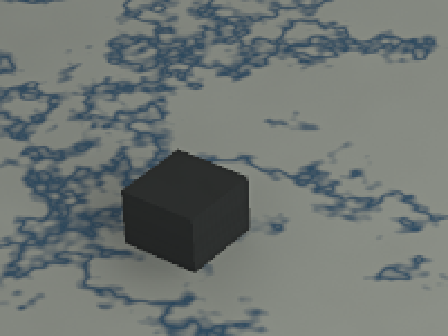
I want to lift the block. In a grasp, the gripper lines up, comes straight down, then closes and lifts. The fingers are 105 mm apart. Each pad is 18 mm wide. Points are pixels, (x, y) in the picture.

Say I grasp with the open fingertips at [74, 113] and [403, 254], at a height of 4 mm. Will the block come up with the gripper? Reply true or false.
false
